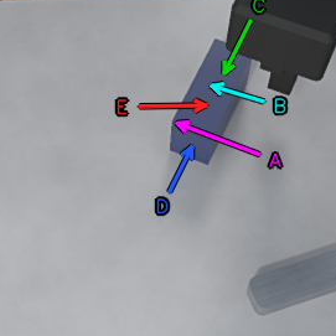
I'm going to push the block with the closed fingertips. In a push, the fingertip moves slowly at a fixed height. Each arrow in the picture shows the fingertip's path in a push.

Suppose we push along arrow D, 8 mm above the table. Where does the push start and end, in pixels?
From [169, 191] to [191, 147]

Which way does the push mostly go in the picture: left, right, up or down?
up

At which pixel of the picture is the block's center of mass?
[211, 101]

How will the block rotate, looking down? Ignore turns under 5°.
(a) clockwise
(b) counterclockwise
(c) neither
c
